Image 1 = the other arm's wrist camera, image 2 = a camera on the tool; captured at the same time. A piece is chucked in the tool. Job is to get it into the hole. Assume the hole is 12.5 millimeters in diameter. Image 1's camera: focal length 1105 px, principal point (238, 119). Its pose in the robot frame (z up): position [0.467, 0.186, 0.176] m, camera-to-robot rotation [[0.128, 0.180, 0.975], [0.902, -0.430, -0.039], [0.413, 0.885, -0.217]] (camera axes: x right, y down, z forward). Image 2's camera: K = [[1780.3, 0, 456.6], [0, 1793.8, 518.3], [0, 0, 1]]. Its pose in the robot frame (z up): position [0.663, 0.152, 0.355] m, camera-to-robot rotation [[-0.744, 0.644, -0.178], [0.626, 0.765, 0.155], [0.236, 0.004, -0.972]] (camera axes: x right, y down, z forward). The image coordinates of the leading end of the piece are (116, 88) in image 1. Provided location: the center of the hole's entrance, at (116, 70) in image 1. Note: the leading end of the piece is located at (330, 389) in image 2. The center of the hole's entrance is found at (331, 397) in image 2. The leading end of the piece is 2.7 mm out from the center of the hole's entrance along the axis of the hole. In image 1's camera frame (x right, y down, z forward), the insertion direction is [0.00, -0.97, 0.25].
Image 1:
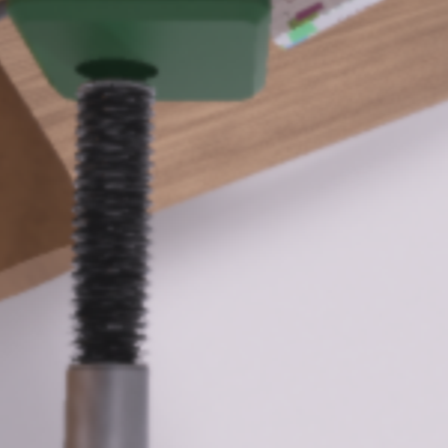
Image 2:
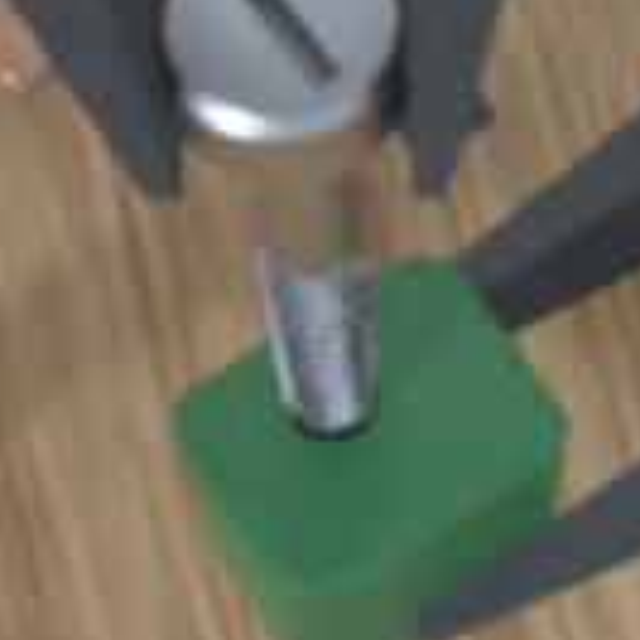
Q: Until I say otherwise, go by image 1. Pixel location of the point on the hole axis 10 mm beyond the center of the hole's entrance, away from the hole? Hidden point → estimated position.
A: (115, 136)
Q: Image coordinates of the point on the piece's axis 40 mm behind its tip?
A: (108, 364)
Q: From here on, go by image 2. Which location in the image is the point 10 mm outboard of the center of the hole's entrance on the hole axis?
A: (327, 364)
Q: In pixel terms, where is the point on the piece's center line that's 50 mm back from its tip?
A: (302, 182)
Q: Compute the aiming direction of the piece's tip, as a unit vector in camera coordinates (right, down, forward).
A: [-0.01, 0.35, 0.94]
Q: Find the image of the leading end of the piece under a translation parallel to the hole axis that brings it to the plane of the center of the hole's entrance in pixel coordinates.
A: (331, 397)
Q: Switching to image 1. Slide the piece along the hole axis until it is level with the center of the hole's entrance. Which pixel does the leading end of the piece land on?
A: (116, 70)
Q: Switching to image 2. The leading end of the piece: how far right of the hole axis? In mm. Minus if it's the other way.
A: 0.0
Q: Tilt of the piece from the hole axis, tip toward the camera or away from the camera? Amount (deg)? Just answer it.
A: 0 degrees
